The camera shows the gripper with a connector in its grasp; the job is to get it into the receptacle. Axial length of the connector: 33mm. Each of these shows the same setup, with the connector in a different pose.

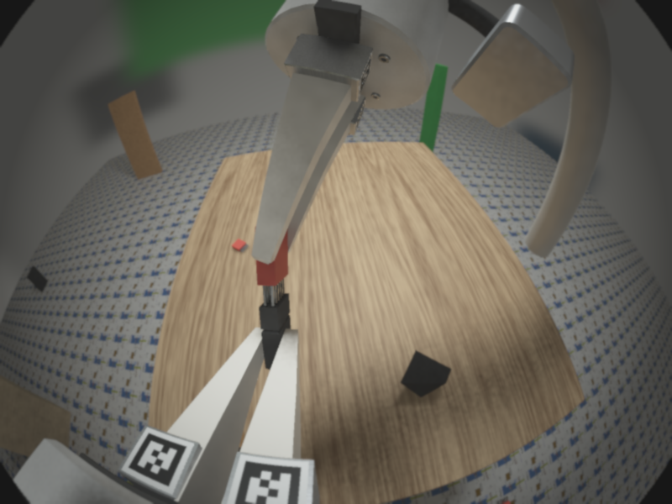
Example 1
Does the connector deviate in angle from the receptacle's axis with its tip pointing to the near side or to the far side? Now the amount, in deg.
0°
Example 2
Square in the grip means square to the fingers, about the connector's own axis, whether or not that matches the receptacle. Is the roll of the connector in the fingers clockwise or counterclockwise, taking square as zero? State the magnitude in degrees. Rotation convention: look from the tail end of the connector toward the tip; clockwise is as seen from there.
0°
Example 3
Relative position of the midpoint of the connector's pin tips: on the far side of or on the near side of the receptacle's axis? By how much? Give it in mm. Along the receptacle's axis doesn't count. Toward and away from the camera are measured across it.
0.0 mm
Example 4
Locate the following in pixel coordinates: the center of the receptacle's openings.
[275, 299]

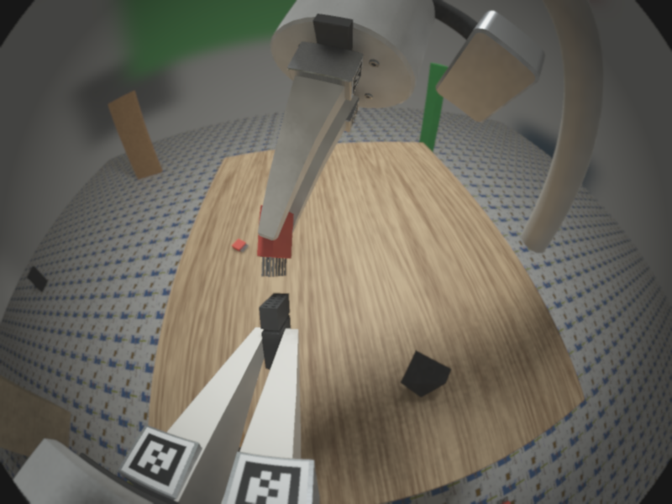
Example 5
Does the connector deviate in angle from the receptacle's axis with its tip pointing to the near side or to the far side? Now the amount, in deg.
9° to the near side
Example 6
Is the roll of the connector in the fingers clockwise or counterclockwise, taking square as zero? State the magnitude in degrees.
10° clockwise
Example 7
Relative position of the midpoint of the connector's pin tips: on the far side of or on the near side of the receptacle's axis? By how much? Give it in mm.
10.6 mm to the far side
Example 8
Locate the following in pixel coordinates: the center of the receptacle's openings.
[275, 299]

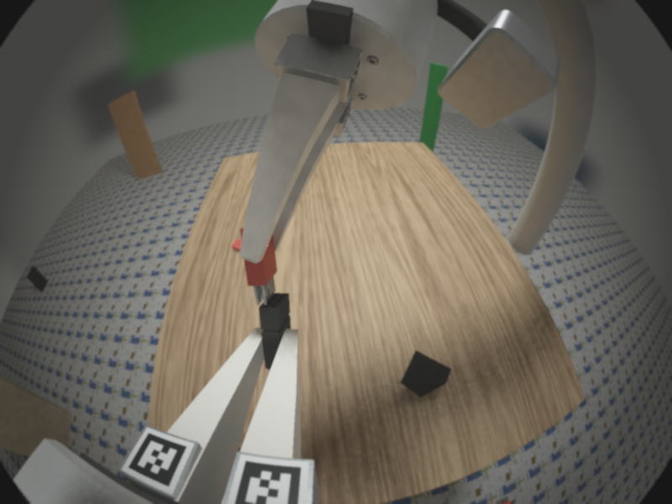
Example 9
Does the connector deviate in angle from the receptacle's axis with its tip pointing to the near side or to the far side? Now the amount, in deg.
2° to the far side
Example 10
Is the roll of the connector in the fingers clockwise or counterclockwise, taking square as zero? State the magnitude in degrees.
0°
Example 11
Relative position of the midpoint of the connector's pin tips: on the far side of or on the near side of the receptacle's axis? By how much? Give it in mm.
1.5 mm to the far side
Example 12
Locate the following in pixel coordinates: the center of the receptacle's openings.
[275, 299]

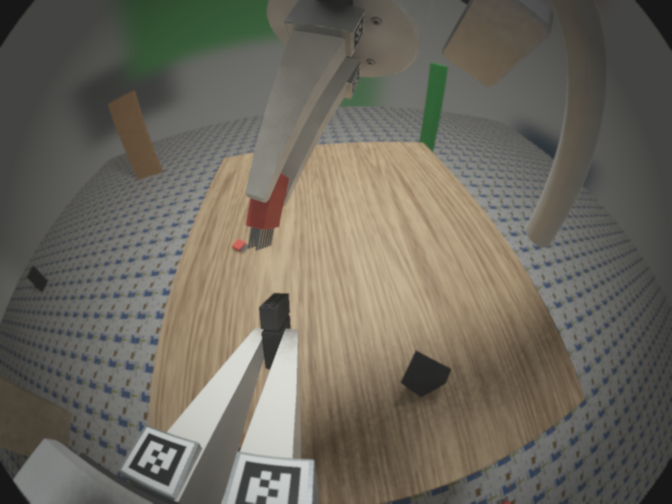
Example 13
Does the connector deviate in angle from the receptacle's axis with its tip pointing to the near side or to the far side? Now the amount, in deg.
5° to the far side
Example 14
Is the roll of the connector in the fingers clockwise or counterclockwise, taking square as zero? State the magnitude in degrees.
0°
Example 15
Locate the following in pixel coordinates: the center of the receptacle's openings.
[275, 299]

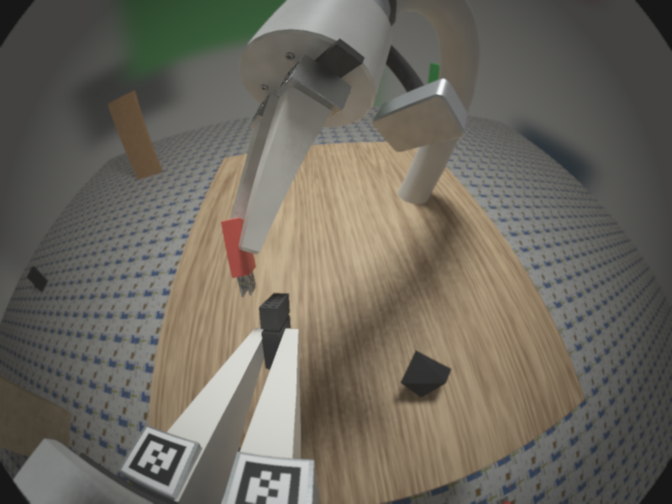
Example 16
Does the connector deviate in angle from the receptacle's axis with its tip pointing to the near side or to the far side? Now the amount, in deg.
4° to the near side
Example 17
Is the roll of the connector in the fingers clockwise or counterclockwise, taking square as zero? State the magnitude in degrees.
23° clockwise
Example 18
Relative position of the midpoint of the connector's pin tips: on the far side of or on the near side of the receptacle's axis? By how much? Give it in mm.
4.0 mm to the far side
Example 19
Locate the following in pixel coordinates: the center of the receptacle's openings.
[275, 299]

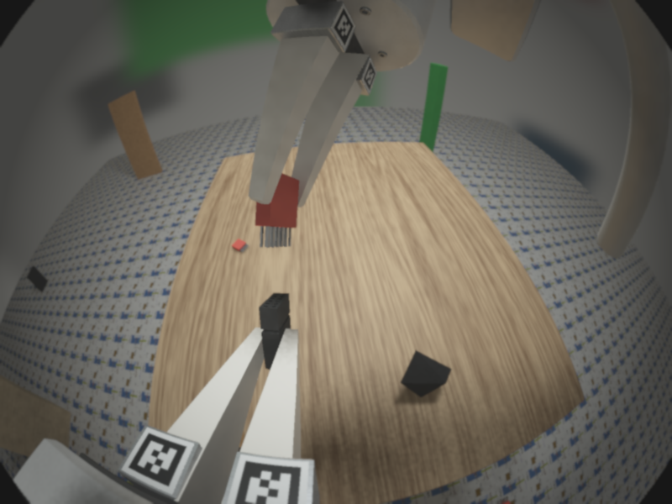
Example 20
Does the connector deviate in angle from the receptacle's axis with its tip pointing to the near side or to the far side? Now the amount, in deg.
2° to the near side
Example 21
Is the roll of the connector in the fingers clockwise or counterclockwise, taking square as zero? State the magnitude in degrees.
0°
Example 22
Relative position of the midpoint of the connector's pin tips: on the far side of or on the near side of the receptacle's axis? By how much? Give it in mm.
5.1 mm to the far side
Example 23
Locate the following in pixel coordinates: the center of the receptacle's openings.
[275, 299]

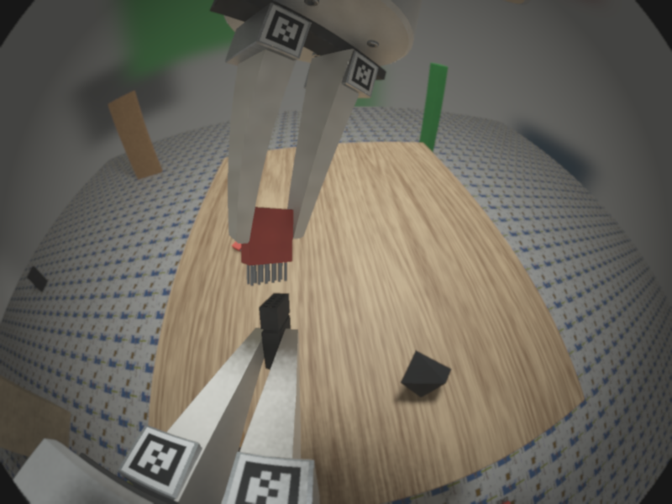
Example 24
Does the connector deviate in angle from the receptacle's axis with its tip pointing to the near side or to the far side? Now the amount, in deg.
1° to the near side
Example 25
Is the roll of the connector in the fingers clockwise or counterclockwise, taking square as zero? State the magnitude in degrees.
0°
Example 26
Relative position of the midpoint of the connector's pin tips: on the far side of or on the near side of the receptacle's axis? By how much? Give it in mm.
1.0 mm to the far side
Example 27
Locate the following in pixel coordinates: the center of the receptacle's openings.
[275, 299]
